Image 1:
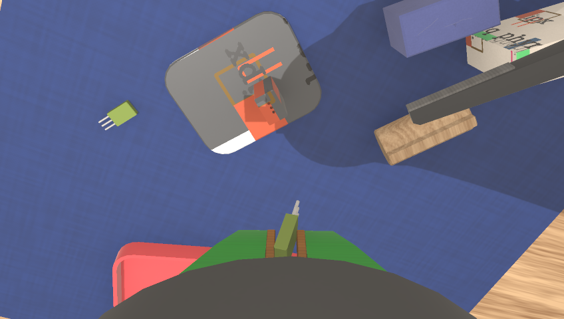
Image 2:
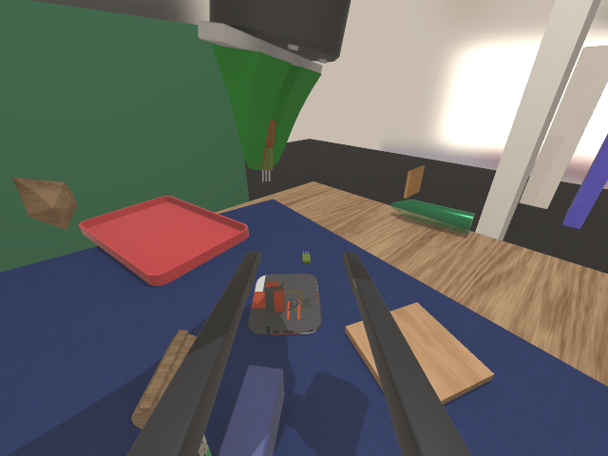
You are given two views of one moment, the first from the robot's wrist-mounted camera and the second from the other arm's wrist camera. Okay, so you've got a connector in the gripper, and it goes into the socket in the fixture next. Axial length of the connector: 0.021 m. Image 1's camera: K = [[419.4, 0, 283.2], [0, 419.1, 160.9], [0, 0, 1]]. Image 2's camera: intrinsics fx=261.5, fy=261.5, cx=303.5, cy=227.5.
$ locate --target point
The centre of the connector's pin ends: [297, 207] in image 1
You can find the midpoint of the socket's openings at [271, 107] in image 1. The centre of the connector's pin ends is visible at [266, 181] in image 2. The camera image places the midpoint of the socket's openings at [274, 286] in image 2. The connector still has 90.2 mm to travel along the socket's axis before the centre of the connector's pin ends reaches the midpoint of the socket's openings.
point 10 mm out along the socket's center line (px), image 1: [272, 115]
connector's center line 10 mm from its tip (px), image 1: [289, 231]
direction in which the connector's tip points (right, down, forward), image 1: [0.25, -0.57, 0.78]
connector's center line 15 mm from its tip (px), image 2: [266, 157]
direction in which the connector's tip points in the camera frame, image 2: [-0.01, 0.99, 0.13]
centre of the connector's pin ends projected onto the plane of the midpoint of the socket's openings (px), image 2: [274, 289]
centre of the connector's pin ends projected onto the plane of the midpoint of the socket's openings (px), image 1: [277, 104]

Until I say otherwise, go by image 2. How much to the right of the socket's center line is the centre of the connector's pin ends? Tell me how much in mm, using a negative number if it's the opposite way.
-0.3

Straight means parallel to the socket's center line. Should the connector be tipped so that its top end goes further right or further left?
left

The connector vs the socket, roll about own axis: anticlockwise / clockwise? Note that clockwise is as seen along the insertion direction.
clockwise

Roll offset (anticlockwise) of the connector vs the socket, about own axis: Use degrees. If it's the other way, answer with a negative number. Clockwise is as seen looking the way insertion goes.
-29

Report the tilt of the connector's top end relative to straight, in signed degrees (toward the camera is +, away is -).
-21°

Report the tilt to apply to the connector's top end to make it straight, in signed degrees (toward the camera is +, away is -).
+21°

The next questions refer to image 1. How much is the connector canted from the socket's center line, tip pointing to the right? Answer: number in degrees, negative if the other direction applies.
20

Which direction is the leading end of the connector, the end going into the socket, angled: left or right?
right
